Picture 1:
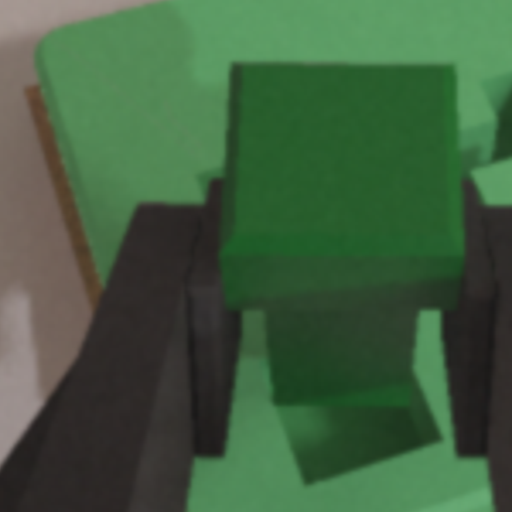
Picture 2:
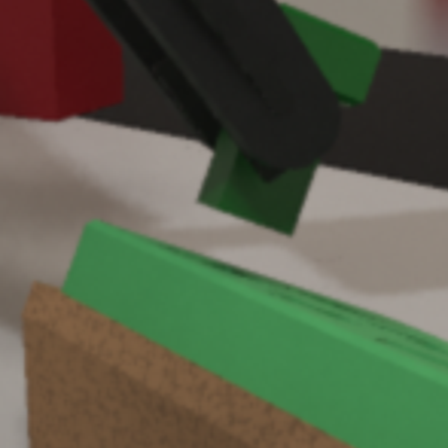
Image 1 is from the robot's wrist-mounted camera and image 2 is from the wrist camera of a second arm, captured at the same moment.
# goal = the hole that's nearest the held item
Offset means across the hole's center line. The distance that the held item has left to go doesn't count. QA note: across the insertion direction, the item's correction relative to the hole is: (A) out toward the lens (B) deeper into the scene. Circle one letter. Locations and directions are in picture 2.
A
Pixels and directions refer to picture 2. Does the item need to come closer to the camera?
Yes.
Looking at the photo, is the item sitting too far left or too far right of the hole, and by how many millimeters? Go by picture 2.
Too far right, 1.3 mm
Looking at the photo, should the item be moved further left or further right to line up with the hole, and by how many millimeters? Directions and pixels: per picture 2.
Further left, 1.3 mm
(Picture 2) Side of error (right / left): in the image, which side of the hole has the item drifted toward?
Right
